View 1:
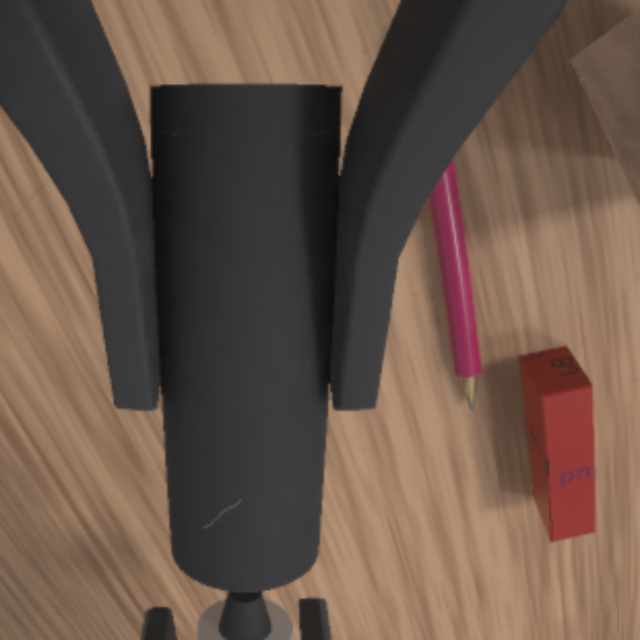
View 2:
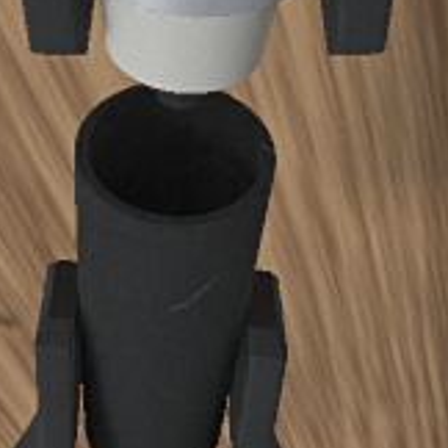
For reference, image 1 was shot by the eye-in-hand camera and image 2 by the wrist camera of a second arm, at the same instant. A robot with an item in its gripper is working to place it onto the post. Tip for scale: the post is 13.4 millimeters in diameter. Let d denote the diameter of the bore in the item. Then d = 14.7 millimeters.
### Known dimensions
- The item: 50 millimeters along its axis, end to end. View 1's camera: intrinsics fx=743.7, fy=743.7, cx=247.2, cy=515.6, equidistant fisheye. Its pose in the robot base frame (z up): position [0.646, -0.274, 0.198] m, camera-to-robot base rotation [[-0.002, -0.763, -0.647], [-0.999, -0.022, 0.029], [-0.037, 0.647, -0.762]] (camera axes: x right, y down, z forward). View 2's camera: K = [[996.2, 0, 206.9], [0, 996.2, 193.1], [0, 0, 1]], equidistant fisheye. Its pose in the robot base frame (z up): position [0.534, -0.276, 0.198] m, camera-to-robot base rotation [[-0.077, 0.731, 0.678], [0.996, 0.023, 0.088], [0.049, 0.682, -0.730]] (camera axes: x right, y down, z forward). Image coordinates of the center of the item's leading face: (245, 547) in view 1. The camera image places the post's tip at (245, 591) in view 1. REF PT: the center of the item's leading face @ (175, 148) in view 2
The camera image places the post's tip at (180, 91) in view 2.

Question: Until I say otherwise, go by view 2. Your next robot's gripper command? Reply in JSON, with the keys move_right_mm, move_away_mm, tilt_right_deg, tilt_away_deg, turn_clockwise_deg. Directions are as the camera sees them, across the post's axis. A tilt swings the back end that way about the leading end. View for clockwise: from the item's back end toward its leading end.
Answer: {"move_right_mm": 0.0, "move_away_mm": 0.0, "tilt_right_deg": 0, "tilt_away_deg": 0, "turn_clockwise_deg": 0}
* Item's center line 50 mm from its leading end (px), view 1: (245, 85)
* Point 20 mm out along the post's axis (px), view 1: (245, 444)
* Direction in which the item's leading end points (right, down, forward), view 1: [0.00, 0.83, 0.55]
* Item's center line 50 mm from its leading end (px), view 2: (152, 422)
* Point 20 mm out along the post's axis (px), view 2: (167, 244)
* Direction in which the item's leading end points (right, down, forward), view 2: [0.08, -0.64, -0.76]
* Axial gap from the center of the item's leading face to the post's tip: 7 mm
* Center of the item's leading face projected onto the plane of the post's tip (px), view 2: (180, 91)
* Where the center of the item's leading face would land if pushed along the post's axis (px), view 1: (245, 591)
